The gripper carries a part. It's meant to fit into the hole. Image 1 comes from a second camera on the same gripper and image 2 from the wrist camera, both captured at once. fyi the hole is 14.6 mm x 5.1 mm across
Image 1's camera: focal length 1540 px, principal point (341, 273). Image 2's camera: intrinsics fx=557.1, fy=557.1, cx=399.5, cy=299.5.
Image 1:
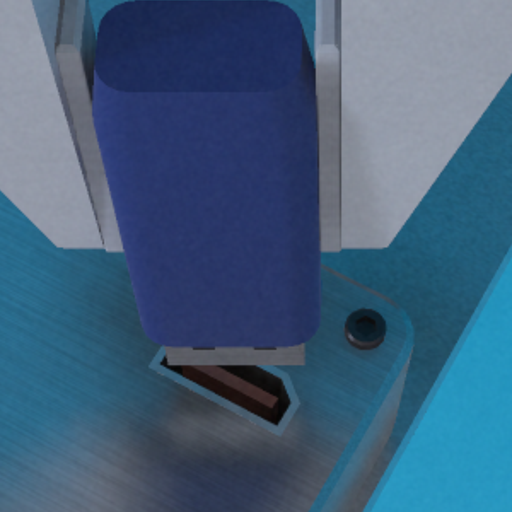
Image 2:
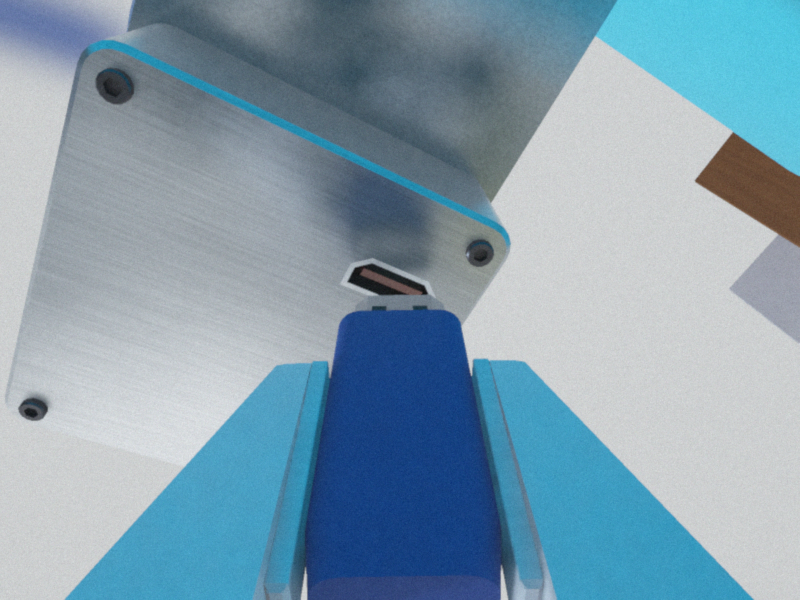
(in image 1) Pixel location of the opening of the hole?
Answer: (229, 376)

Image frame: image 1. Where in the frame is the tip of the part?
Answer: (237, 346)

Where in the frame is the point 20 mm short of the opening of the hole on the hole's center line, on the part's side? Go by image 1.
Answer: (229, 291)

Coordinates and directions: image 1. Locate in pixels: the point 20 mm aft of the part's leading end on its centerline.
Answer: (224, 247)

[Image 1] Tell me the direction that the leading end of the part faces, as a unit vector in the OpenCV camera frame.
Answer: [0.00, 0.50, 0.87]

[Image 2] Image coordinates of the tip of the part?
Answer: (399, 306)

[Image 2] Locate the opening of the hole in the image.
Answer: (392, 286)

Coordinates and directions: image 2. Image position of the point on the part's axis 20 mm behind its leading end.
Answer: (400, 384)

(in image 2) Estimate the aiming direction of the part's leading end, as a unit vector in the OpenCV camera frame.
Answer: [-0.01, -0.49, 0.87]

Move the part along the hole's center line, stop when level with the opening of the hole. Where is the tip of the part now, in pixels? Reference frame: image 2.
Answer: (396, 284)

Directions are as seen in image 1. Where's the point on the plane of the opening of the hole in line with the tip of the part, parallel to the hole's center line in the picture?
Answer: (237, 374)

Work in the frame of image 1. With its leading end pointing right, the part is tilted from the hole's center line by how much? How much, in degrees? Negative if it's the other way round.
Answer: 3

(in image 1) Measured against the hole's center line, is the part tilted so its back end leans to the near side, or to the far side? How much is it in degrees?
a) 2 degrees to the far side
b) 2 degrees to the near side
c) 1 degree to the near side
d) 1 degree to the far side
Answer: a

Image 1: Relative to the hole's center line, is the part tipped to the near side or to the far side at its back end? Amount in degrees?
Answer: 2 degrees to the far side

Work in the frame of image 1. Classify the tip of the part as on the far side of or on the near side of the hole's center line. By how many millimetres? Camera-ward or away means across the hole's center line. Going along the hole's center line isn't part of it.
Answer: 0 mm

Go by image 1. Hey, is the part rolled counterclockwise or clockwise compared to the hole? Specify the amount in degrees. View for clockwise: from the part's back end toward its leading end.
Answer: 28 degrees counterclockwise

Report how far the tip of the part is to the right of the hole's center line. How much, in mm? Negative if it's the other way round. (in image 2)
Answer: 1
